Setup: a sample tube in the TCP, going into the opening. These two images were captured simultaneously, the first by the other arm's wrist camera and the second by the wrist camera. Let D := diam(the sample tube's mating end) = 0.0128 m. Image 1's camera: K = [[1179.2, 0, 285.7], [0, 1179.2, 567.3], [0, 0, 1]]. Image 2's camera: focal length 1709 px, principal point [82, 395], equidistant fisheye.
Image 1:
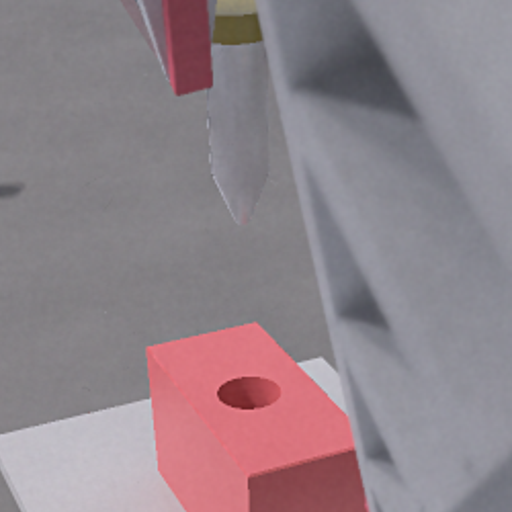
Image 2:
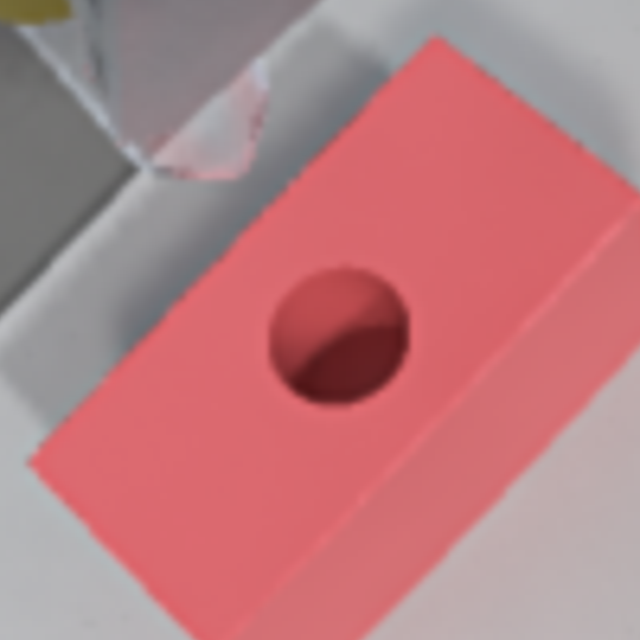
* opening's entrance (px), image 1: [249, 392]
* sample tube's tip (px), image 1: [242, 221]
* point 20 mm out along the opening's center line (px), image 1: [246, 319]
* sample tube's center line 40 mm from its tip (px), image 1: [234, 30]
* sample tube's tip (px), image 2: [232, 161]
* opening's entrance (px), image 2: [338, 335]
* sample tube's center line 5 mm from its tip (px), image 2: [214, 137]
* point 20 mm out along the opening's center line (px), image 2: [291, 271]
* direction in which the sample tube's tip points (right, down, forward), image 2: [0.37, 0.28, 0.89]
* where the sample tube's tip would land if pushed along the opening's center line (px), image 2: [351, 329]
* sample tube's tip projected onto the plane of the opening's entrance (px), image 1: [249, 395]

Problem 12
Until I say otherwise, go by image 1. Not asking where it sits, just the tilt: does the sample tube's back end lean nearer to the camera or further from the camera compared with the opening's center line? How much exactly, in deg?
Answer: 0°
